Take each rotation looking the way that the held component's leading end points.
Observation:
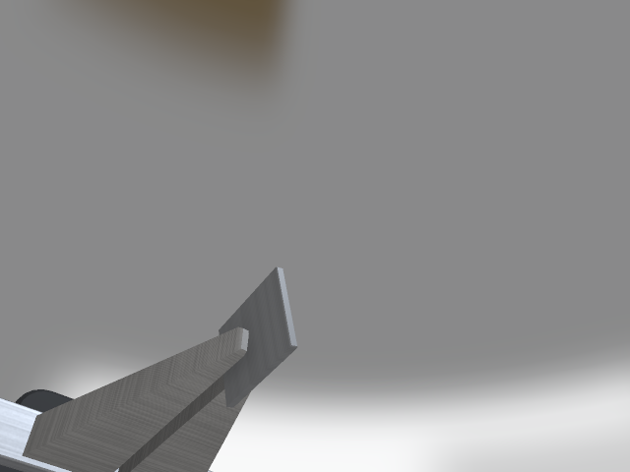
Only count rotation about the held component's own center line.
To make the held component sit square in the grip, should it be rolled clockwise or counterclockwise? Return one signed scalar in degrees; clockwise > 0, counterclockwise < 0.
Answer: -13
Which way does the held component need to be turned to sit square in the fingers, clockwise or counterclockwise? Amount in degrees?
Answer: counterclockwise, 13 degrees
